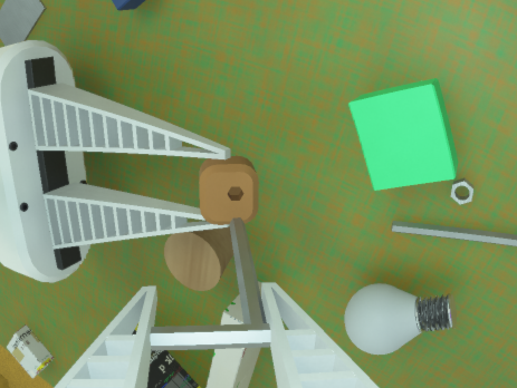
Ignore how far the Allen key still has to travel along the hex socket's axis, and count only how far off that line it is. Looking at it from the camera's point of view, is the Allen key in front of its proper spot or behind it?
behind
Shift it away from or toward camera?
Toward
